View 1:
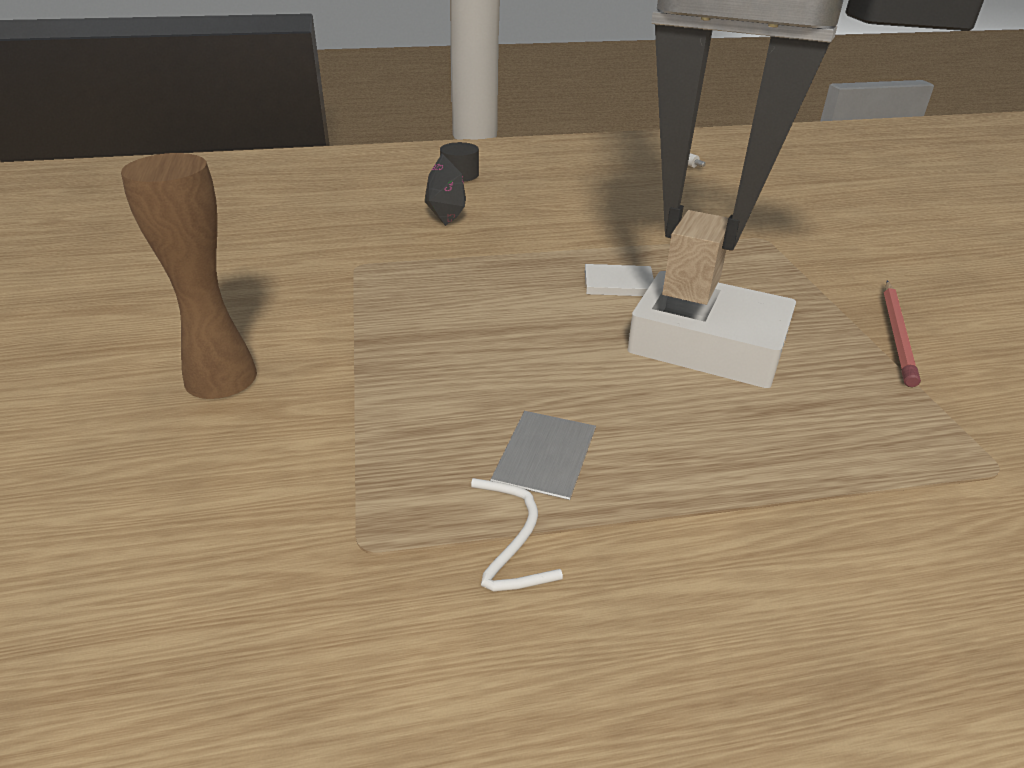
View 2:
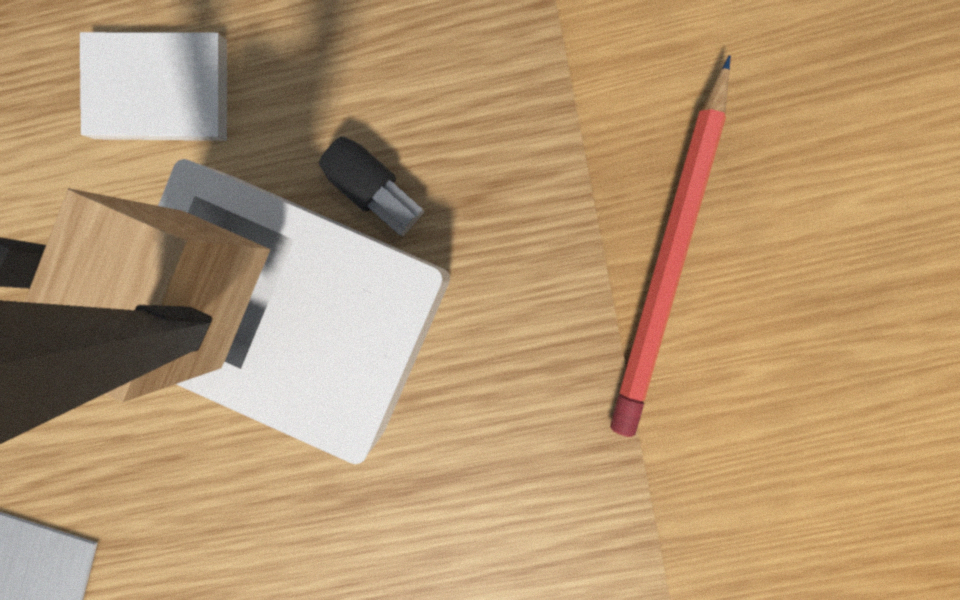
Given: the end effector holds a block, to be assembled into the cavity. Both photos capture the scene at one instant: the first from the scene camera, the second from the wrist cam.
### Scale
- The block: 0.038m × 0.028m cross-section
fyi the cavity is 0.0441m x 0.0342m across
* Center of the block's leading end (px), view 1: (691, 286)
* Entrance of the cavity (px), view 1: (687, 299)
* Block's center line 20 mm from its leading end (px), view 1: (697, 258)
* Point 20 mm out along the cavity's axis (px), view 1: (692, 271)
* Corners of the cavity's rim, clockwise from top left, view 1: (670, 278), (720, 290), (705, 321), (651, 309)
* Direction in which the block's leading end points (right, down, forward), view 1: [-0.02, 0.81, 0.59]
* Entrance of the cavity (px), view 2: (217, 283)
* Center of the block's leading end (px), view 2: (202, 289)
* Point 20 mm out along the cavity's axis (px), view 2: (179, 284)
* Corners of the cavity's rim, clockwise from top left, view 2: (194, 195), (294, 239), (241, 369), (142, 325)
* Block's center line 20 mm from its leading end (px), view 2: (159, 292)
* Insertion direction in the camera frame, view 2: [0.05, -0.05, 1.00]
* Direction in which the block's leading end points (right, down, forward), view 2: [0.04, -0.05, 1.00]
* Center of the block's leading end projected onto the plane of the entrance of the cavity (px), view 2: (221, 288)
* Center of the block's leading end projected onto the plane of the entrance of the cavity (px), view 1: (689, 300)
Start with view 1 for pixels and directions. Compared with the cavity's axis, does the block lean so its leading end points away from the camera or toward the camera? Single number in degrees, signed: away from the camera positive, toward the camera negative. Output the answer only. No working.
0
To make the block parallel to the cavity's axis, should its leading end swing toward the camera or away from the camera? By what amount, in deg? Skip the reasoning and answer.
0 deg
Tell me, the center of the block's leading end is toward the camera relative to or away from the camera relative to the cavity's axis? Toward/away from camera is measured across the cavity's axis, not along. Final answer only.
Toward
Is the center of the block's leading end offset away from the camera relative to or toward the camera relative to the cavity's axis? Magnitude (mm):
1.5 mm toward
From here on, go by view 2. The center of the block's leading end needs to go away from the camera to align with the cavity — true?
Yes
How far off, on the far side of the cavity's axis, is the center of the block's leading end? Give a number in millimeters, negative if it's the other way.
-1.1
